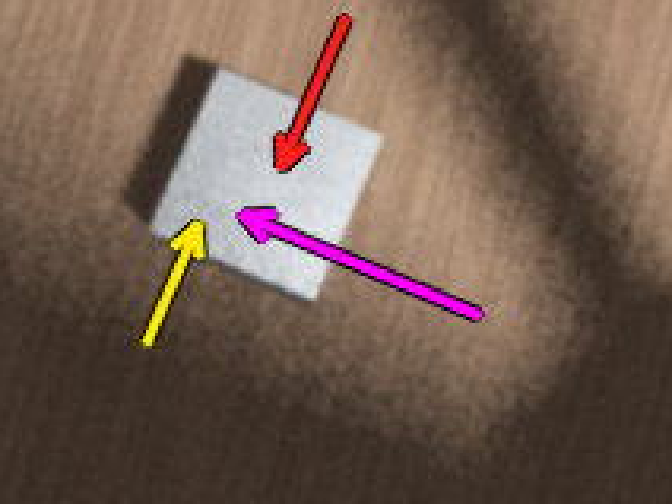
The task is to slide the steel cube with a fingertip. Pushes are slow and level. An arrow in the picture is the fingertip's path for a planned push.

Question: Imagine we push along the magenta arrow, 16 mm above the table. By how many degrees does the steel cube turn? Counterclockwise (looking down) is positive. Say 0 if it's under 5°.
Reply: -40
